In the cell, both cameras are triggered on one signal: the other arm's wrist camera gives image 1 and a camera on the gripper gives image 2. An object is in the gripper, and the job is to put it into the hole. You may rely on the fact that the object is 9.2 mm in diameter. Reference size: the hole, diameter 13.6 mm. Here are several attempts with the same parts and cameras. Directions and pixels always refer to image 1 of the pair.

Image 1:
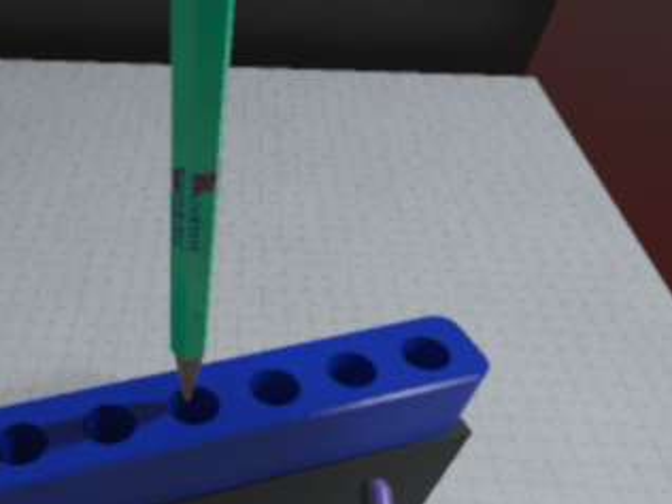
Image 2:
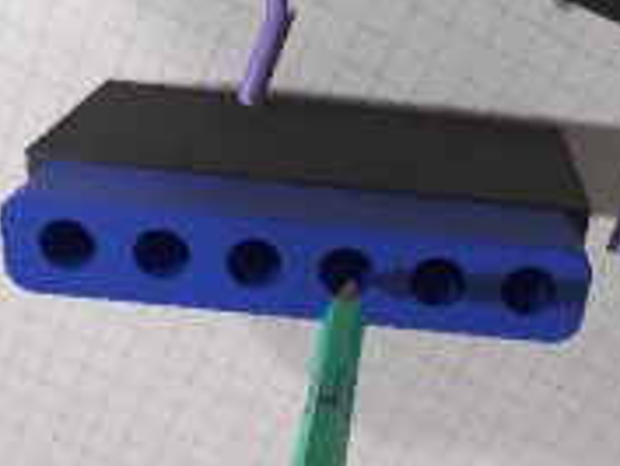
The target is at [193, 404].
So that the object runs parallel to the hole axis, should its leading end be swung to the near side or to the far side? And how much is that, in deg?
0 degrees
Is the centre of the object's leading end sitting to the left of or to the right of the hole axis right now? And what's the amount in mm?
Left, 1.8 mm
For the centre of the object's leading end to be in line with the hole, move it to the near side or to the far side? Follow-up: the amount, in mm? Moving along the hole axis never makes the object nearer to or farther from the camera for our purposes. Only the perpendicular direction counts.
Near side, 1.1 mm

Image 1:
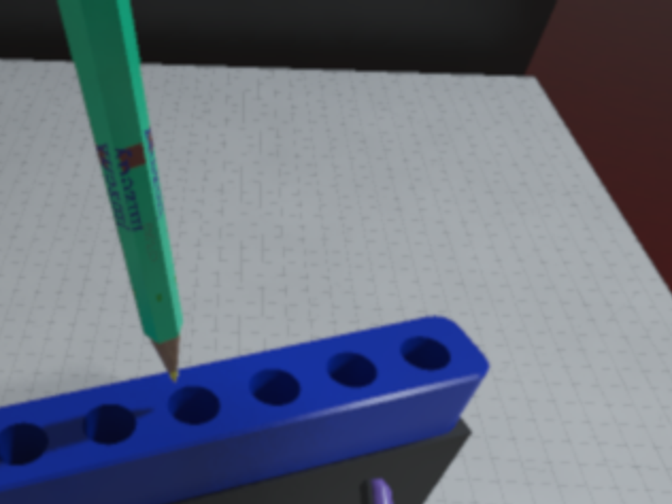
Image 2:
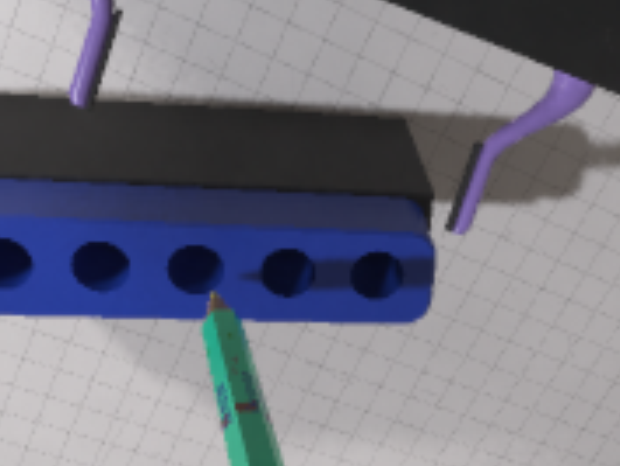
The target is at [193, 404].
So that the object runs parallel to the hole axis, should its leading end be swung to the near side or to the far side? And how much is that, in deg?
Near side, 4 degrees
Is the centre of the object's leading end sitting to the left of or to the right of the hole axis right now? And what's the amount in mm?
Left, 5.0 mm
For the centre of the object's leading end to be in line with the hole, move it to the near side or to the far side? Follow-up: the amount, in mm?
Near side, 0.1 mm

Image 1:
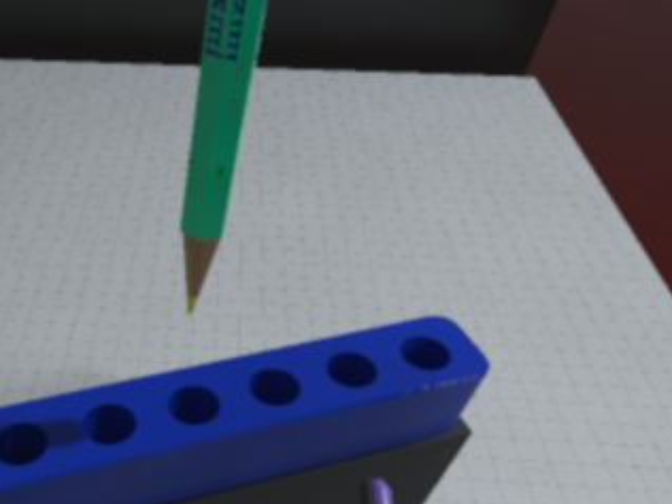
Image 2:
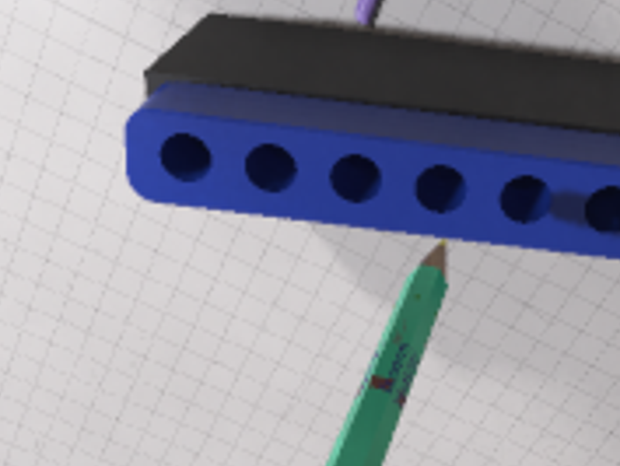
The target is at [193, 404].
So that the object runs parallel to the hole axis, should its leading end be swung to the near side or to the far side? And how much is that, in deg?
Far side, 10 degrees
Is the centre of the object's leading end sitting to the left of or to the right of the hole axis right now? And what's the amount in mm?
Left, 2.0 mm
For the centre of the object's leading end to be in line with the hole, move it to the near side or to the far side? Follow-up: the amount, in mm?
Far side, 1.0 mm

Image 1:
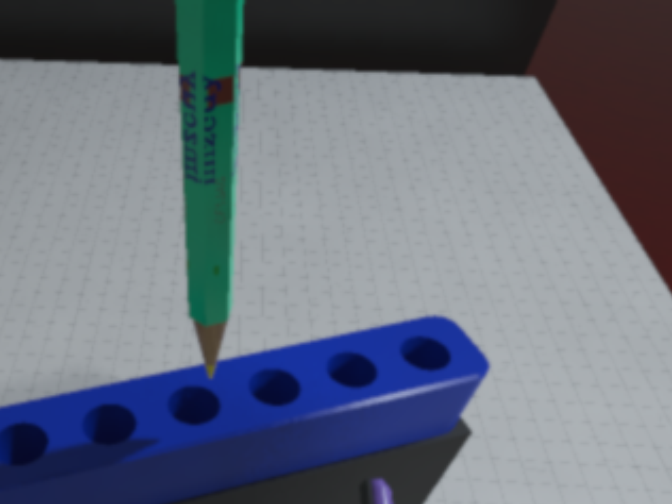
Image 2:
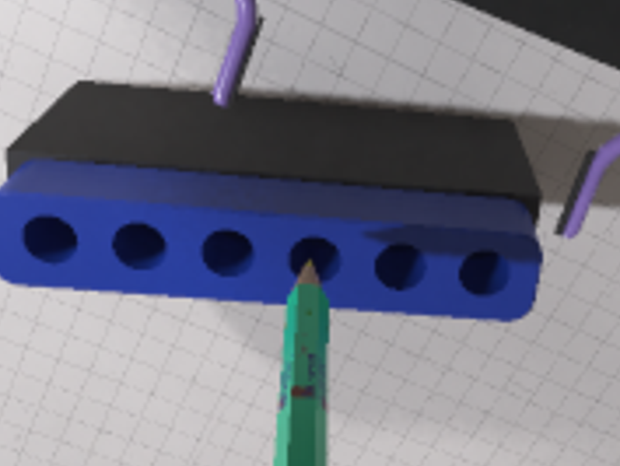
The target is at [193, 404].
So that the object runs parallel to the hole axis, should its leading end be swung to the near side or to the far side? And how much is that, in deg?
Far side, 1 degree
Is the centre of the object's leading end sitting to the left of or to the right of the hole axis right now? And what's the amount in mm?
Right, 3.4 mm
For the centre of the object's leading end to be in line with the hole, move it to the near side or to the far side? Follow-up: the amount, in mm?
Far side, 7.2 mm

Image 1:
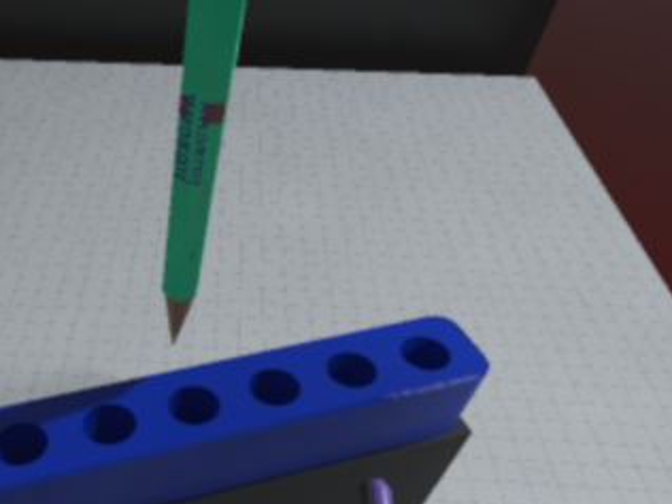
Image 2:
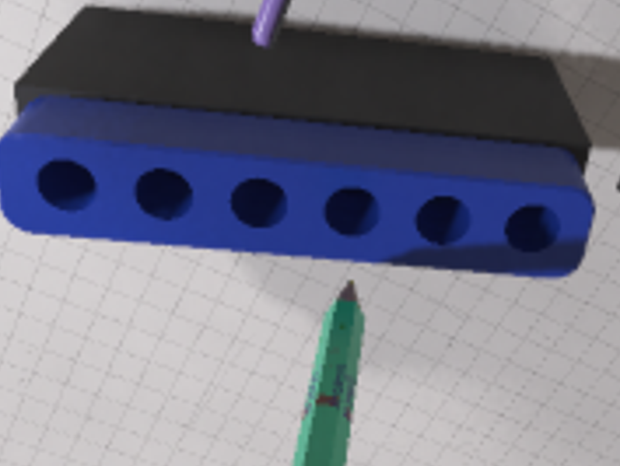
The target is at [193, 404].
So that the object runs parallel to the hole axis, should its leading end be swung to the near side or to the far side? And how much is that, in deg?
Near side, 3 degrees
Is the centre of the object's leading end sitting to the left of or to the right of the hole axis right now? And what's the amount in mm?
Left, 5.8 mm
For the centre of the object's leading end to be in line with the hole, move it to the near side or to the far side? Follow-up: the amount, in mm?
Near side, 13.2 mm

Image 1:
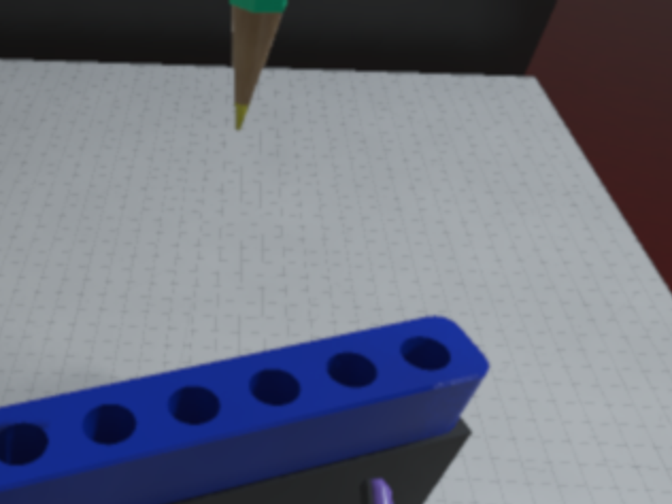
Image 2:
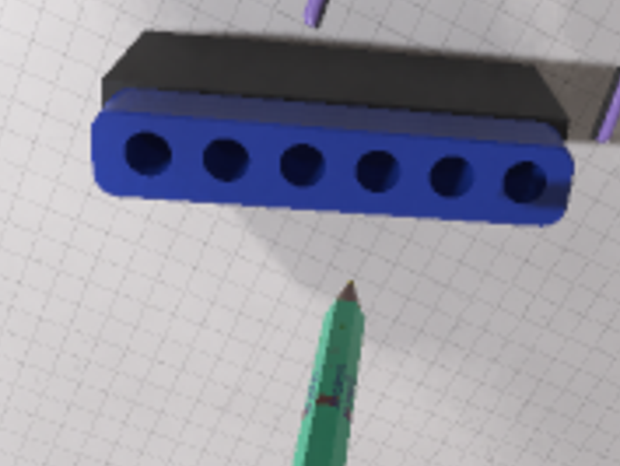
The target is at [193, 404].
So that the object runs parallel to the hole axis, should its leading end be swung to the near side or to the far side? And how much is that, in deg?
Far side, 2 degrees
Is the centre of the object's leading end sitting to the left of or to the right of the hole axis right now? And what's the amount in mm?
Right, 4.8 mm
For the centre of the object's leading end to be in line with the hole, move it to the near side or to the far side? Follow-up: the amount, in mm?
Near side, 8.1 mm
